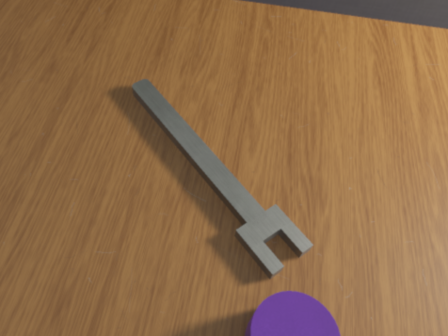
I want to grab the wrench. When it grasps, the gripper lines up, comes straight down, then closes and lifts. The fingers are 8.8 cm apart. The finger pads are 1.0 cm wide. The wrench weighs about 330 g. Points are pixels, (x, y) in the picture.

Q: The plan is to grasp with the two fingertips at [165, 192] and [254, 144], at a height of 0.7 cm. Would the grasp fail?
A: No.
